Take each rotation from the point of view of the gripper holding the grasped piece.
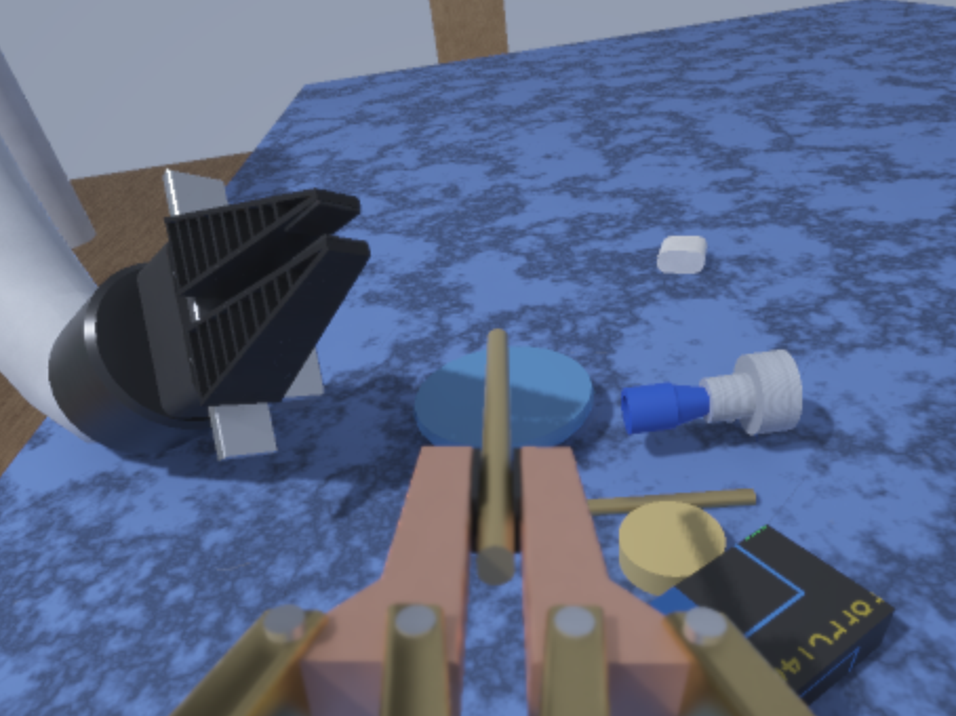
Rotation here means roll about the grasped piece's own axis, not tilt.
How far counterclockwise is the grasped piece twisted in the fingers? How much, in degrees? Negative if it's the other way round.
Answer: 2
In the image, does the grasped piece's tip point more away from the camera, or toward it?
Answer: Away
